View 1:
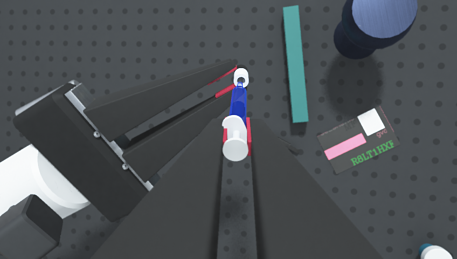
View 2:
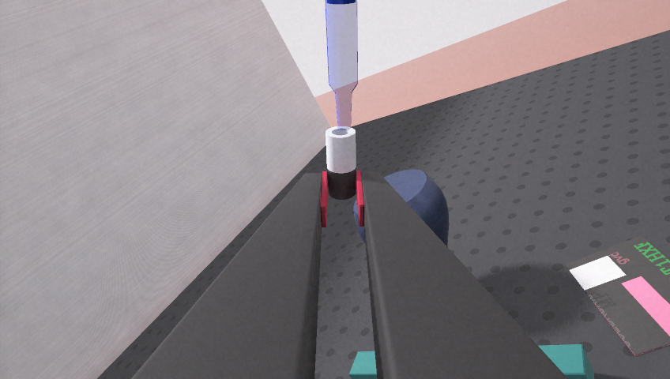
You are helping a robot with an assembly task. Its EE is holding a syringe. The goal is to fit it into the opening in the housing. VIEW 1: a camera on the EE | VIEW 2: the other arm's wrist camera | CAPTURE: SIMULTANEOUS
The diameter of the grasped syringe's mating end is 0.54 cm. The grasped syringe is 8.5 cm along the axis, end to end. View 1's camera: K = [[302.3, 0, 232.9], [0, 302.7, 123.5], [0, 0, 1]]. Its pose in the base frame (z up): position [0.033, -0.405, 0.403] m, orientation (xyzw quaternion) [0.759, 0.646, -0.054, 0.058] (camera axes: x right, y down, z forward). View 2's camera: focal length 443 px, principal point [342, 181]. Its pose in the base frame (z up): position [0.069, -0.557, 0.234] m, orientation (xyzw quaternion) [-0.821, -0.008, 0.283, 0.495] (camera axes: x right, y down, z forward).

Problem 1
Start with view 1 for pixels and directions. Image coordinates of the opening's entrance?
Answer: [241, 80]
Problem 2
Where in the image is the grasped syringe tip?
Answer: [239, 84]
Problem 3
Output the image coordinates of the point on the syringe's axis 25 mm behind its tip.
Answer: [238, 98]
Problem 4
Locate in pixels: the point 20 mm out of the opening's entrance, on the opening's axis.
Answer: [241, 91]
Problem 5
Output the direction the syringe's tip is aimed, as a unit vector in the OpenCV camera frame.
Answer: [0.04, -0.45, 0.89]
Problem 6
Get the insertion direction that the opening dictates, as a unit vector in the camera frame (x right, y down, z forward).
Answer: [0.02, -0.45, 0.89]
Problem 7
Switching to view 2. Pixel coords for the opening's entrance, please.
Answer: [340, 131]
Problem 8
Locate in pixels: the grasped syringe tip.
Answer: [344, 127]
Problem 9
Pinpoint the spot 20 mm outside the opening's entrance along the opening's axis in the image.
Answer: [339, 72]
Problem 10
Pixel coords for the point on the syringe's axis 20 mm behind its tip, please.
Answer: [342, 67]
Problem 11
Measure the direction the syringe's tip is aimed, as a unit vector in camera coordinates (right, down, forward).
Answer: [0.03, 0.86, 0.50]
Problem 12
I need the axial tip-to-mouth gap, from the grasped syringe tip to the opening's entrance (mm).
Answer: 2.1
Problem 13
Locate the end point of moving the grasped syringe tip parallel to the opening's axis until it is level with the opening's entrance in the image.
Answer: [344, 133]
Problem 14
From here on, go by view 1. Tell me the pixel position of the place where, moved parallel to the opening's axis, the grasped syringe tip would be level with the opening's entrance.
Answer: [239, 83]
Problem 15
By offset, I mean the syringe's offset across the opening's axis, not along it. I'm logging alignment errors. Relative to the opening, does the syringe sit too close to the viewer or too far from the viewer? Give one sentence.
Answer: It sits too far from the viewer.
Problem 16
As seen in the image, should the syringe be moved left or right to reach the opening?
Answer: Right
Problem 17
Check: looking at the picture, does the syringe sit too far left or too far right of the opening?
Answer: Too far left
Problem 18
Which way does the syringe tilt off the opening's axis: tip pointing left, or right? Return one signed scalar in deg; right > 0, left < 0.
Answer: 1.4
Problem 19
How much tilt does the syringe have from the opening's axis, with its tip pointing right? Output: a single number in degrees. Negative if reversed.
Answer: 1.4
